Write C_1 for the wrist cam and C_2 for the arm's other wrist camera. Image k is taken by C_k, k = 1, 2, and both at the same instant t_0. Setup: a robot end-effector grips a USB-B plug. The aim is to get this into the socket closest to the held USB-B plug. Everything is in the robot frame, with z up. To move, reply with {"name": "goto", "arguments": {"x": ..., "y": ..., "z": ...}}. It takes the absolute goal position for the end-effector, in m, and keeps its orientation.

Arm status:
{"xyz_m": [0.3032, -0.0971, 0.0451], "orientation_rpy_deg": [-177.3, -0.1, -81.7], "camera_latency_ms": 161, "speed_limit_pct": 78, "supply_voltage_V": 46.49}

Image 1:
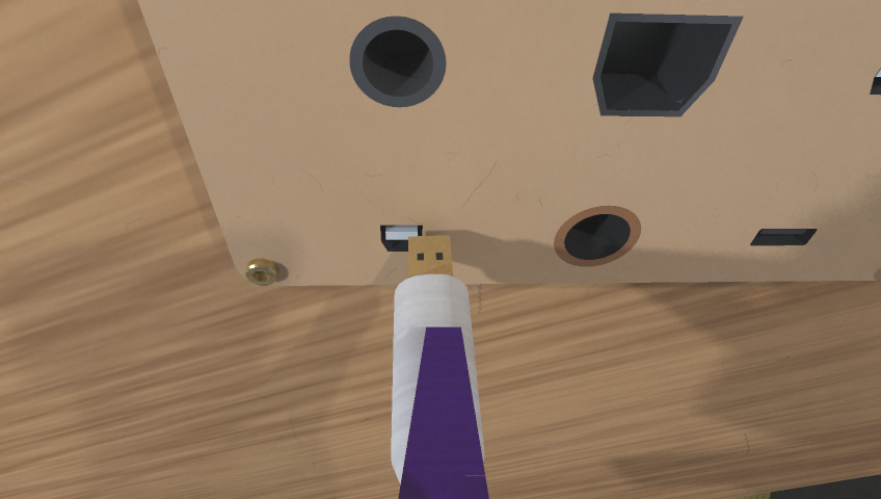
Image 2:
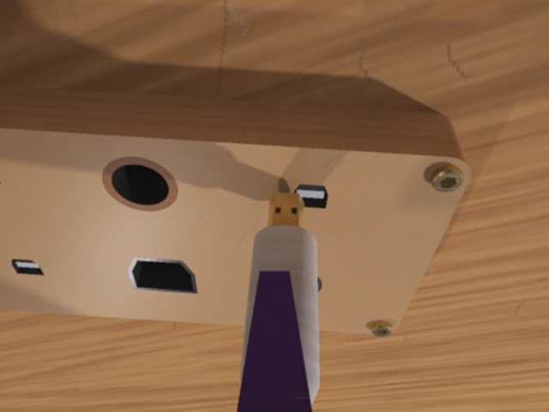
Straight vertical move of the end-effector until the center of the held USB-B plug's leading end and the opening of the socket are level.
{"name": "goto", "arguments": {"x": 0.3032, "y": -0.0971, "z": 0.0424}}
